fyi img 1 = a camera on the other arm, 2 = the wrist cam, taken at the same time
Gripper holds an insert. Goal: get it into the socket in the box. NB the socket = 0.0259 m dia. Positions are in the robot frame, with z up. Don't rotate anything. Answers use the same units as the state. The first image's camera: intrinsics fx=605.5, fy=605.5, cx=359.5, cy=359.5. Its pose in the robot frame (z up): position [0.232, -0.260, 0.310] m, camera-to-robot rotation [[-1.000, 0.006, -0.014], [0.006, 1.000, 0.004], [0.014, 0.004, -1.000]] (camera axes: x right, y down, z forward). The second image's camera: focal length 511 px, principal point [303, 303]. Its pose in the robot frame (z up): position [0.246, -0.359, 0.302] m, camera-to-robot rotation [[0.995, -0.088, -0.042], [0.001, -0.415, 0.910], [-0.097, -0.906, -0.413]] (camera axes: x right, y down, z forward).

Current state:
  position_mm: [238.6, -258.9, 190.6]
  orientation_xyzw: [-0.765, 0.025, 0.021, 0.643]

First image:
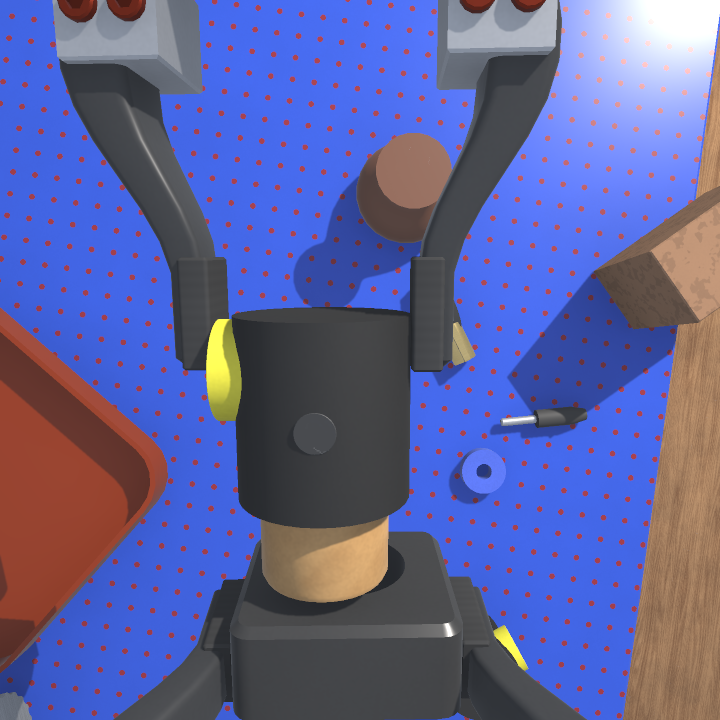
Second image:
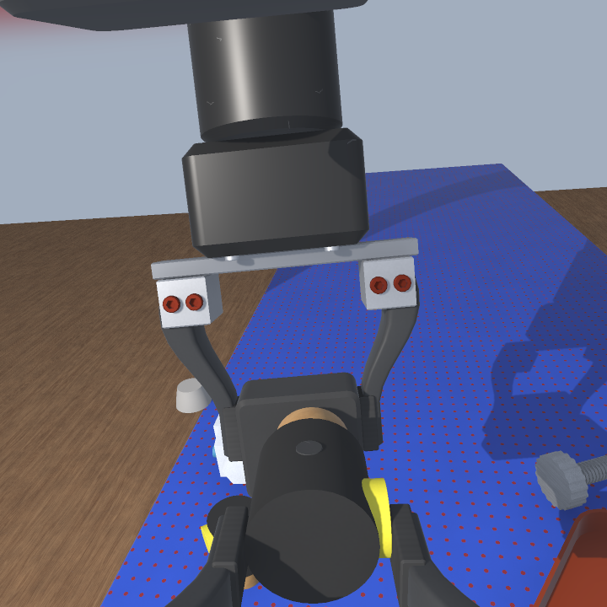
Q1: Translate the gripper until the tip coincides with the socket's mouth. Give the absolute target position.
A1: [234.3, -256.5, 180.1]

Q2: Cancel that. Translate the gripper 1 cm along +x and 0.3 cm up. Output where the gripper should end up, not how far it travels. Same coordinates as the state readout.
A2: [248.6, -258.9, 193.6]

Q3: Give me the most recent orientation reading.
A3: [-0.765, 0.025, 0.021, 0.643]
